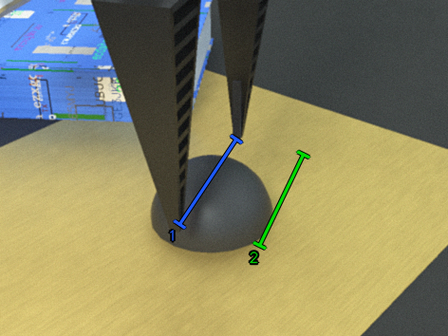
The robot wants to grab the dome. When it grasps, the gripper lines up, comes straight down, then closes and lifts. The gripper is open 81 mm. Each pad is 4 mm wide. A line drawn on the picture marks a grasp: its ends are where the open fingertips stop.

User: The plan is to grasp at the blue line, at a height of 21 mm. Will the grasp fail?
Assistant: Yes.
